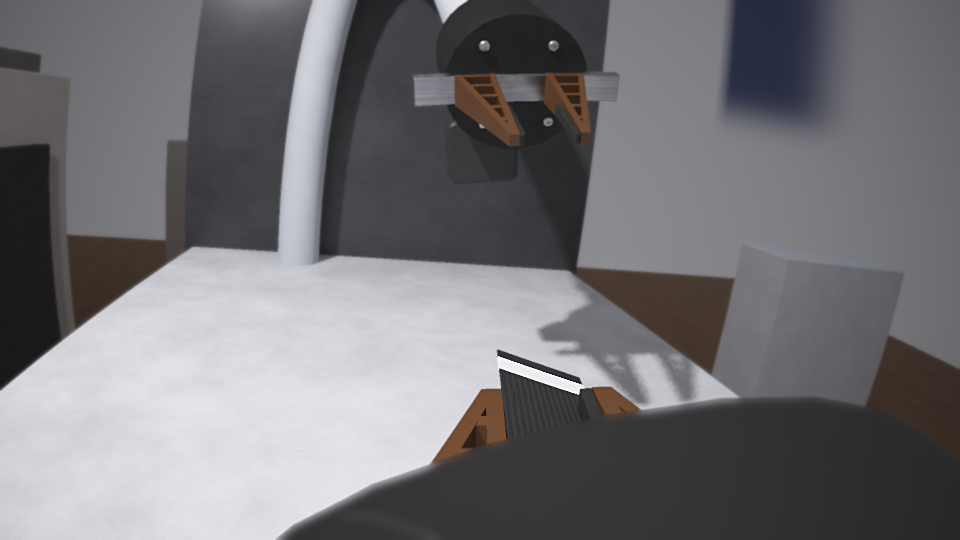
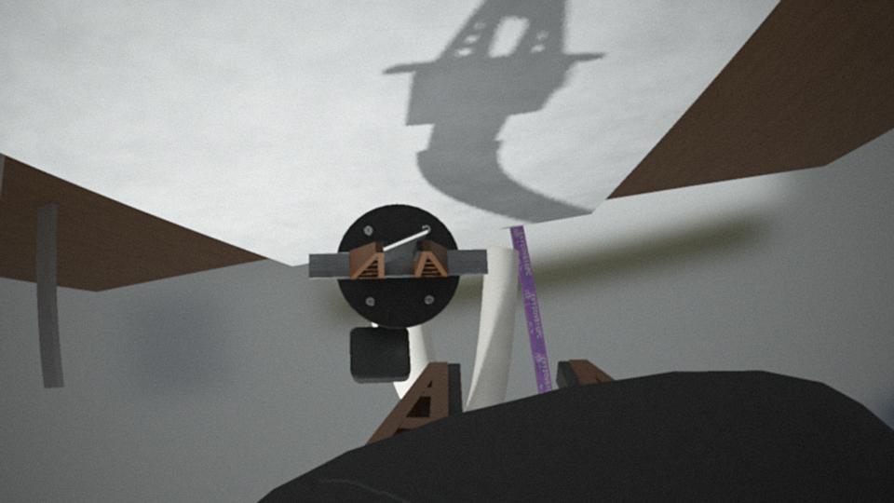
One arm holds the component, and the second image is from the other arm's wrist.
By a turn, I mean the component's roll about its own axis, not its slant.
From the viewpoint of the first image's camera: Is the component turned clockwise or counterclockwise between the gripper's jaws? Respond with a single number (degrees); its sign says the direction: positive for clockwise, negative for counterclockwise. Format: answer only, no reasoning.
21
